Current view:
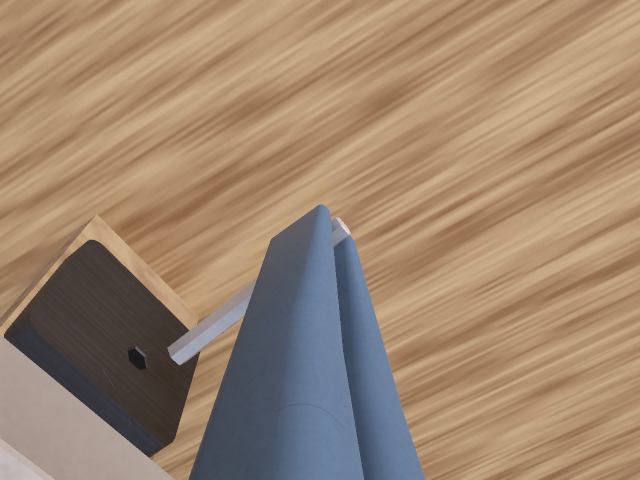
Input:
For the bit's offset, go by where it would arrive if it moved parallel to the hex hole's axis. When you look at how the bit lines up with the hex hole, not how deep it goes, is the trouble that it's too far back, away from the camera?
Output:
No
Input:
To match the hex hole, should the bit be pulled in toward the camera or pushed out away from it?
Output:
Pushed out
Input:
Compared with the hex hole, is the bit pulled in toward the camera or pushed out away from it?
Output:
Pulled in
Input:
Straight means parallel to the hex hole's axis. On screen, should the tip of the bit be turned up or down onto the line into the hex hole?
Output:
up
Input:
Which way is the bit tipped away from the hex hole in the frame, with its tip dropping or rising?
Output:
dropping
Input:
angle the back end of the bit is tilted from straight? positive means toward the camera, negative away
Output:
-5°
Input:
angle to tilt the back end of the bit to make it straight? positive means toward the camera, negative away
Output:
+5°
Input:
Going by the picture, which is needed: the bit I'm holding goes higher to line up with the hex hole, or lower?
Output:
higher
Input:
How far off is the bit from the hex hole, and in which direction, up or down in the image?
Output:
3.1 mm down
